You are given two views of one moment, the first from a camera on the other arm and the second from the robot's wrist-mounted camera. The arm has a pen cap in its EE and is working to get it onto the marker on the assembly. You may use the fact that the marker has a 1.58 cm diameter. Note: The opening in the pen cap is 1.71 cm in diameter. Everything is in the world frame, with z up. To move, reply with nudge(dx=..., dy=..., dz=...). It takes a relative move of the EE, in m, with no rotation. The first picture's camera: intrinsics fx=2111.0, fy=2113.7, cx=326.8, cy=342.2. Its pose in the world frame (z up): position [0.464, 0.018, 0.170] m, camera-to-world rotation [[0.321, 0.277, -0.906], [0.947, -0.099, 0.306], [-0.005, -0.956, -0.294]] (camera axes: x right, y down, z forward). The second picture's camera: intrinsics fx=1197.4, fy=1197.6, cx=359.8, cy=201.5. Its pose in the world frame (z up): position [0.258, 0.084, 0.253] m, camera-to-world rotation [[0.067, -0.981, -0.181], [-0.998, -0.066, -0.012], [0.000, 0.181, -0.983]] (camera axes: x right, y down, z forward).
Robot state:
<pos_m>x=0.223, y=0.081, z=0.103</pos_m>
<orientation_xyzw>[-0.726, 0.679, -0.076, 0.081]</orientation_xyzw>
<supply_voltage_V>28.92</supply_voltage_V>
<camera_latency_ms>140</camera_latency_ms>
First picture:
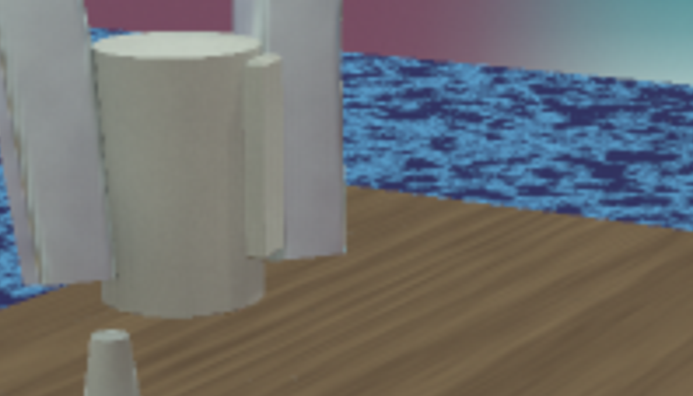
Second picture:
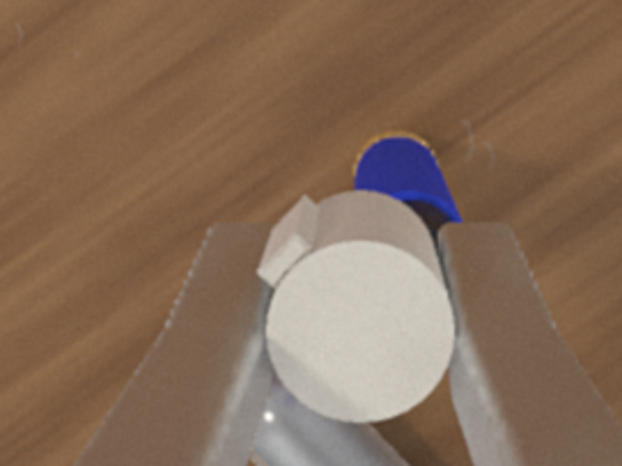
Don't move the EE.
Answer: nudge(dx=0.000, dy=0.000, dz=0.000)
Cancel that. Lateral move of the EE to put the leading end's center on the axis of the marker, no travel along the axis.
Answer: nudge(dx=-0.004, dy=-0.008, dz=0.000)
